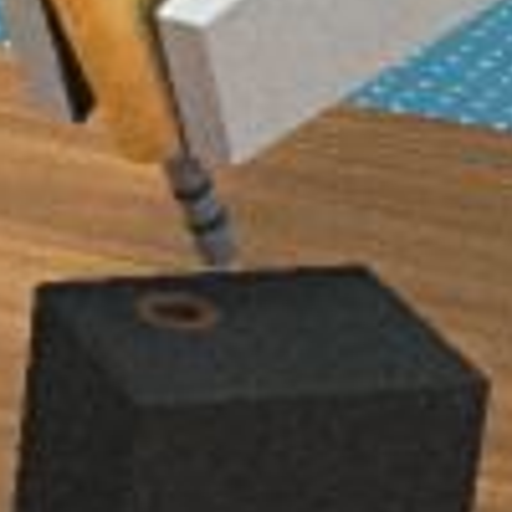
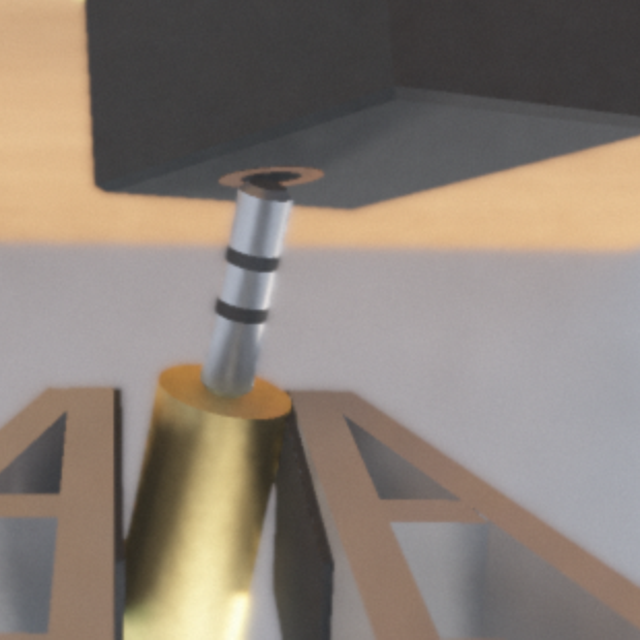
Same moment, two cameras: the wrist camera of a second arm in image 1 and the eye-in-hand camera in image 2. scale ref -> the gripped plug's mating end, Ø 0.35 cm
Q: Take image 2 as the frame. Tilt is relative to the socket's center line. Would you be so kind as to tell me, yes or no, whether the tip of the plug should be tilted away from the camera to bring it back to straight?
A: Yes

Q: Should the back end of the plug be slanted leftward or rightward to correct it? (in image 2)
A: It should be slanted rightward.

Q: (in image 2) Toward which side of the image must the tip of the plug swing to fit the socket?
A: Left

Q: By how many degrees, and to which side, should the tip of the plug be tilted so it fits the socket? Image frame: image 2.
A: 15.3° to the left

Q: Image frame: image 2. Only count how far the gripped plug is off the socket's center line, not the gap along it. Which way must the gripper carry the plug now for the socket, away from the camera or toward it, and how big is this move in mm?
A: Away from the camera, 8.3 mm.
